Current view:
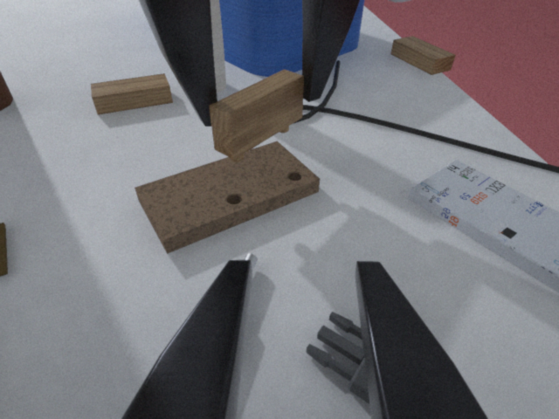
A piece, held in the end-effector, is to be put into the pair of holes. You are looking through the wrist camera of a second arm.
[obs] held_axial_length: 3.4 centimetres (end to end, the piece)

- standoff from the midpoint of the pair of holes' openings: 16.9 mm
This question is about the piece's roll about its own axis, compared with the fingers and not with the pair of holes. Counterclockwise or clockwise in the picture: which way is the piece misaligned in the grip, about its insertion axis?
counterclockwise
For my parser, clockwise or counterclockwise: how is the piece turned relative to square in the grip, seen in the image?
counterclockwise
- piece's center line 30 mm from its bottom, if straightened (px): [260, 97]
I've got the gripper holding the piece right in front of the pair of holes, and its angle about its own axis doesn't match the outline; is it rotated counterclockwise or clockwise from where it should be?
It's rotated 19° counterclockwise from where it should be.
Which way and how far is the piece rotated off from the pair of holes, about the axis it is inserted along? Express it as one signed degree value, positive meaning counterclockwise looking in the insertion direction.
+19°
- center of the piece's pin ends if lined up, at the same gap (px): [265, 163]
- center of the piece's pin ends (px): [261, 144]
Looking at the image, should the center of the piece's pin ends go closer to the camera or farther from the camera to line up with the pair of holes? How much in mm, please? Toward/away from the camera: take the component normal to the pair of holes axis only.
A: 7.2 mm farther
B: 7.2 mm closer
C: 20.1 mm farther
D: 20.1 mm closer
D
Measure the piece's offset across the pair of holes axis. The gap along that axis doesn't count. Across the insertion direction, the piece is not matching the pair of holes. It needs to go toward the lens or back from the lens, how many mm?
Toward the lens, 20.1 mm.
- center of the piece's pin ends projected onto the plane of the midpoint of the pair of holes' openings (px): [261, 166]
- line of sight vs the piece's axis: 58 deg
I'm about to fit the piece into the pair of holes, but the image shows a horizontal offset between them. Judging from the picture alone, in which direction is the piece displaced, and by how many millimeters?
Left, 2.1 mm.
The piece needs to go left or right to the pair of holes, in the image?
Right
